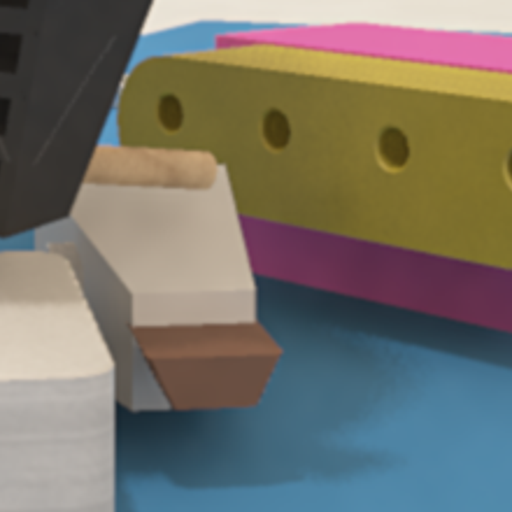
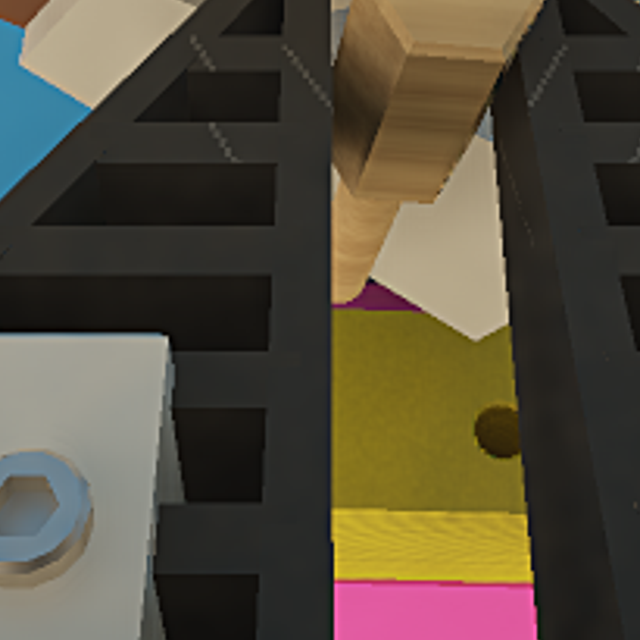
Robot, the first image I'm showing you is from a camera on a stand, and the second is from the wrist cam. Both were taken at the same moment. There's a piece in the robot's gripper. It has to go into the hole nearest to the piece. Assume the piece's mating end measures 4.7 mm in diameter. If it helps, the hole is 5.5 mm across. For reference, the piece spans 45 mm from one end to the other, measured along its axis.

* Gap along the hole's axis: 30.1 mm
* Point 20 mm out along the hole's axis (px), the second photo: (292, 330)
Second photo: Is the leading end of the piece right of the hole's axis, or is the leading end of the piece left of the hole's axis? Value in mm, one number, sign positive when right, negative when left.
3.3
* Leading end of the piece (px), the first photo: (205, 171)
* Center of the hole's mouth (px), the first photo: (391, 148)
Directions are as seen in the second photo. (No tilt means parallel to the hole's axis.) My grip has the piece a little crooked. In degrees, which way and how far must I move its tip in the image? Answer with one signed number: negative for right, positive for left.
-5°
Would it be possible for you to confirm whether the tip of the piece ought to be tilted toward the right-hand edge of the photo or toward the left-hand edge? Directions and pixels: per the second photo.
It ought to be tilted toward the right-hand edge.
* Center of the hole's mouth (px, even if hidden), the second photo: (284, 423)
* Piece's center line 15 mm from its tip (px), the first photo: (107, 165)
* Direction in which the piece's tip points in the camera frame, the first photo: [0.80, 0.06, 0.60]
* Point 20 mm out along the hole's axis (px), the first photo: (282, 165)
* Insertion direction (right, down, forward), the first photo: [0.76, -0.09, 0.65]
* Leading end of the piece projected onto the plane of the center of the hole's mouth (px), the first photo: (373, 145)
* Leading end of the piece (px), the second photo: (337, 275)
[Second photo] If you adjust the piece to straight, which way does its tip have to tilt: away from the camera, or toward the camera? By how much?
Toward the camera, 8 degrees
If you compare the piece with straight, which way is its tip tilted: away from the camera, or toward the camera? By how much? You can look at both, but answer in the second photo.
Away from the camera, 8 degrees
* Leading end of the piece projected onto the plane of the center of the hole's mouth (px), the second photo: (317, 424)
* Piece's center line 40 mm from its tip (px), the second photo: (437, 26)
